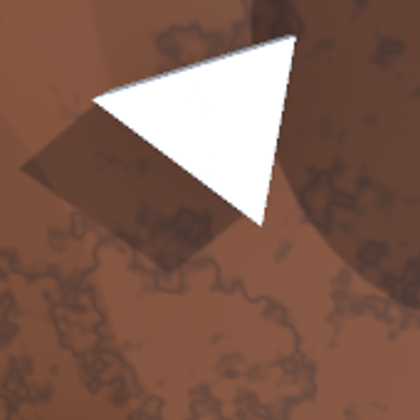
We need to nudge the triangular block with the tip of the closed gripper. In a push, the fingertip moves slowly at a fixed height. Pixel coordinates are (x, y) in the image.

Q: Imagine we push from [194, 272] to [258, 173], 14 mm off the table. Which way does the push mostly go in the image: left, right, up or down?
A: up

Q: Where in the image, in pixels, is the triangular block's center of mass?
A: [218, 117]

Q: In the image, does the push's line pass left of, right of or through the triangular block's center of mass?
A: Right of it

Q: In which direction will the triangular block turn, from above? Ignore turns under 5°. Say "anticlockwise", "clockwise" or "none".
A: anticlockwise
